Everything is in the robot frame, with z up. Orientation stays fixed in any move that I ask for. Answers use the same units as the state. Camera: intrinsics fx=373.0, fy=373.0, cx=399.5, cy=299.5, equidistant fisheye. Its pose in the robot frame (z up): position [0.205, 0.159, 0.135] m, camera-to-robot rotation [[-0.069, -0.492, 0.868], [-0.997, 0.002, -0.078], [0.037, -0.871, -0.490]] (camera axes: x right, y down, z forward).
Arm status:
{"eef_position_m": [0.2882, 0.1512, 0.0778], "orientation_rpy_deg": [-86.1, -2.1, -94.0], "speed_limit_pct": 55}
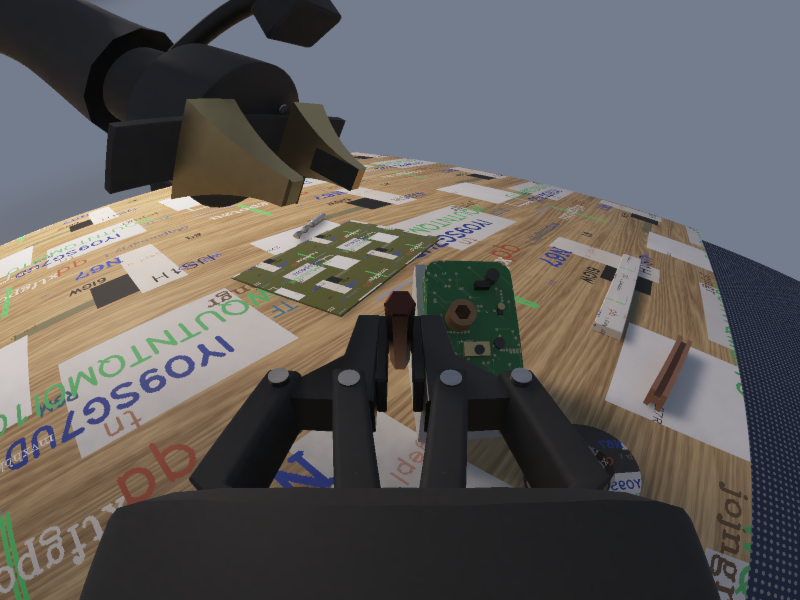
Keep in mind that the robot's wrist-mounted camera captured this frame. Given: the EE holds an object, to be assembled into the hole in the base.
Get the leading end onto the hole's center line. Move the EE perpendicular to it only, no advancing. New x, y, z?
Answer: [0.3062, 0.1242, 0.0923]
